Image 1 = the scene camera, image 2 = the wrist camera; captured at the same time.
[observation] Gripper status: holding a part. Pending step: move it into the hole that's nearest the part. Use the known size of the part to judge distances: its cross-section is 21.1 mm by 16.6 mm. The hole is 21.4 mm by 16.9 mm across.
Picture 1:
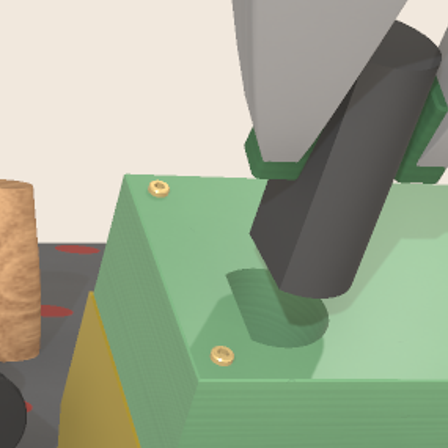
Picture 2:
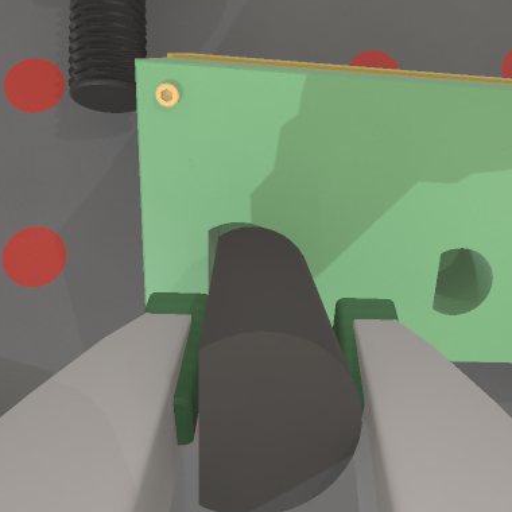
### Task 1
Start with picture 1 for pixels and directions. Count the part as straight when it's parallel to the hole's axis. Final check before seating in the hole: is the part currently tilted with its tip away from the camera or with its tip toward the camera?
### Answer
It is tilted with its tip 6° toward the camera.

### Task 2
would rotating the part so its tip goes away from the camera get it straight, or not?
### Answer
yes

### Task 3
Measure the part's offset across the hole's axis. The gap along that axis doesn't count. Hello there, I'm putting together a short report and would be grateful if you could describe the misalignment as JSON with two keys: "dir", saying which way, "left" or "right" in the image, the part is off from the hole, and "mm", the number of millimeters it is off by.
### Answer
{"dir": "right", "mm": 1.5}

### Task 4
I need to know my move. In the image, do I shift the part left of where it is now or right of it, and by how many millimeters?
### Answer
Left of it, 1.5 mm

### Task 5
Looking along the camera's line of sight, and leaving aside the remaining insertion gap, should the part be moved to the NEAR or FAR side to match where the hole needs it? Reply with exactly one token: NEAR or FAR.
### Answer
NEAR
